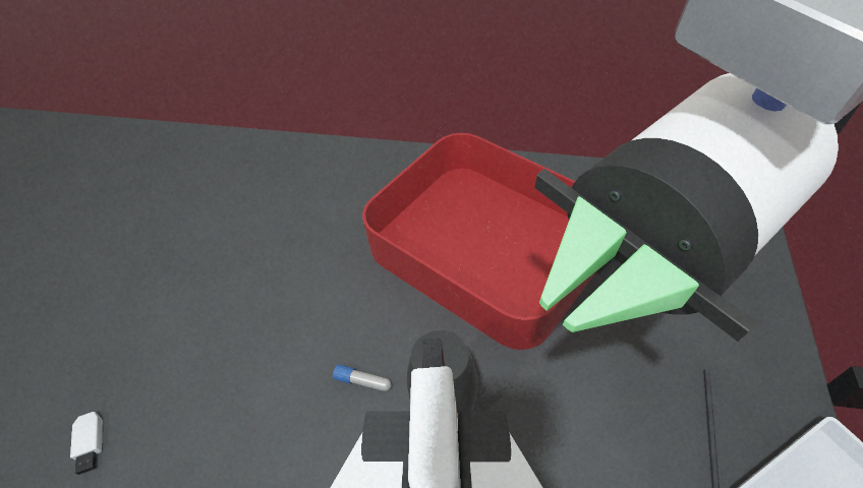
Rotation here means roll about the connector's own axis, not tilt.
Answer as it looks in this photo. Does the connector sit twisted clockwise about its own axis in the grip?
No
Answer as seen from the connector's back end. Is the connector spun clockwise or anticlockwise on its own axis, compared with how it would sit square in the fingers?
Anticlockwise
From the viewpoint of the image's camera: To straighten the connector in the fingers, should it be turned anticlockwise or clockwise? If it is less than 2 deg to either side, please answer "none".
Clockwise
